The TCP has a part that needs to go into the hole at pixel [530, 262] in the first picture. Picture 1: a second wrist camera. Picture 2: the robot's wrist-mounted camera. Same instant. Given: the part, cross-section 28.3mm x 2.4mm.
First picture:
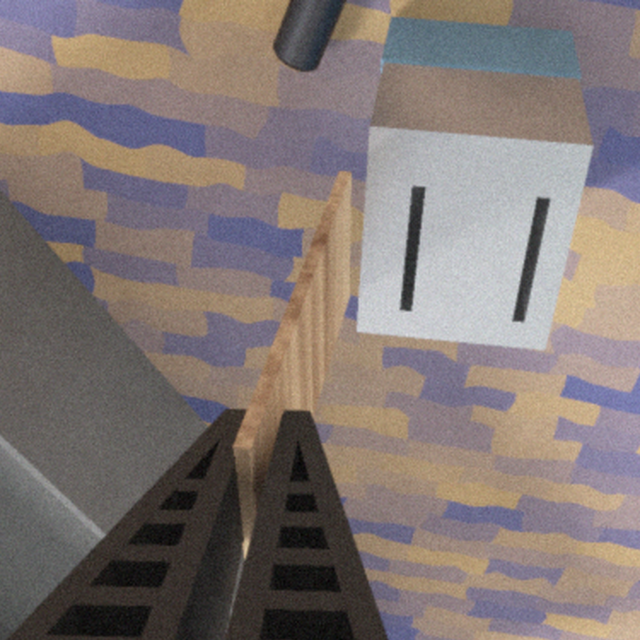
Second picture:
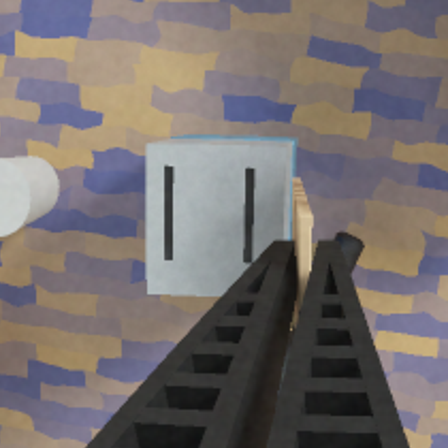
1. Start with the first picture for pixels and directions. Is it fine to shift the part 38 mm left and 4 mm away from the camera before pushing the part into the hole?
Not yet. That move goes the wrong way. Swing the part's rear end 4° right, pivoting on its tip. Shift the part 38 mm right and 4 mm away from the camera. Then push it straight in.
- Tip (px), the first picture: [344, 236]
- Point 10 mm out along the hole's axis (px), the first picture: [532, 288]
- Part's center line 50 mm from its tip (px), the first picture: [295, 384]
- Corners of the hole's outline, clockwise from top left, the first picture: [536, 196], [550, 198], [524, 322], [511, 321]
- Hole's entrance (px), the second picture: [168, 213]
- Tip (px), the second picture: [295, 225]
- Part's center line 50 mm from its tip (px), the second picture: [300, 258]
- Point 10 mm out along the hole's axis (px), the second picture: [161, 218]
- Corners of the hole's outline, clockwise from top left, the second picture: [164, 165], [173, 165], [172, 260], [164, 259]
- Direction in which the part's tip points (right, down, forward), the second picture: [-0.11, -0.25, 0.96]
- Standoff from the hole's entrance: 0 mm
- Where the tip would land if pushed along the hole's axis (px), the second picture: [295, 225]
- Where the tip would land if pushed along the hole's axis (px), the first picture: [345, 235]
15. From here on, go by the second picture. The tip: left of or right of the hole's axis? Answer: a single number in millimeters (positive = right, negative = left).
38
